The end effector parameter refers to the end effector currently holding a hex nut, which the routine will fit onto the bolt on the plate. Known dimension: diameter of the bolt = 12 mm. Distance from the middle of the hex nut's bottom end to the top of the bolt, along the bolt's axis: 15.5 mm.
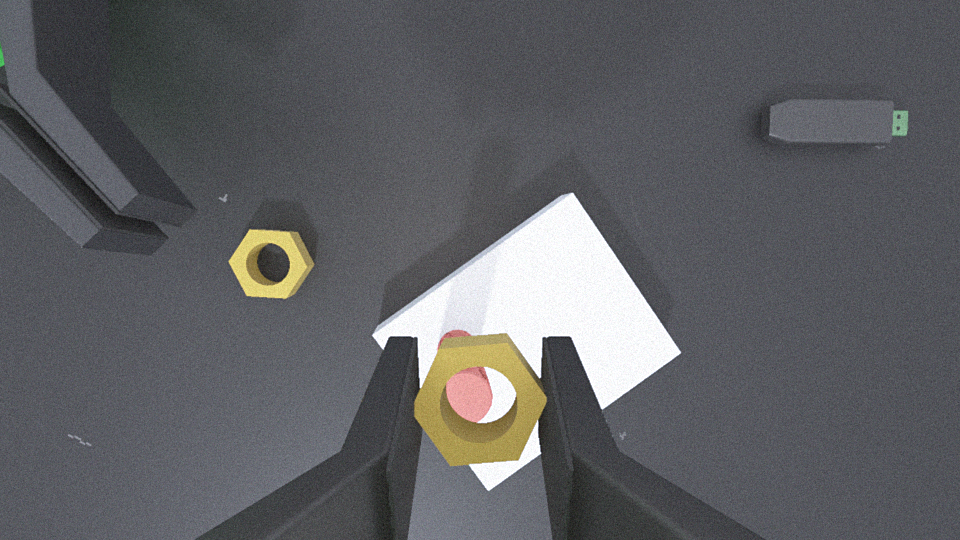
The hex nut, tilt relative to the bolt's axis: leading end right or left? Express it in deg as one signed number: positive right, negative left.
6
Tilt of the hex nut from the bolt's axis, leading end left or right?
Right
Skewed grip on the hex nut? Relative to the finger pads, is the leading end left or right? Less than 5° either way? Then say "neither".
neither
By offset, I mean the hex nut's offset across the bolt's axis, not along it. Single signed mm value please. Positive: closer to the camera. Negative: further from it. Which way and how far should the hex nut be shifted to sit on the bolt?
-6.2
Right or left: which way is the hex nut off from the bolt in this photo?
It's off to the right.
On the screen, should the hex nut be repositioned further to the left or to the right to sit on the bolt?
It should be repositioned further to the left.
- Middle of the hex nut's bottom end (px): (481, 388)
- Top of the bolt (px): (464, 399)
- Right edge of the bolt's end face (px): (491, 393)
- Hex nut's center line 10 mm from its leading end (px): (478, 404)
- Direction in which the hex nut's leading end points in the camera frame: [0.04, -0.06, 1.00]
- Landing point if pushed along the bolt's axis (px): (475, 366)
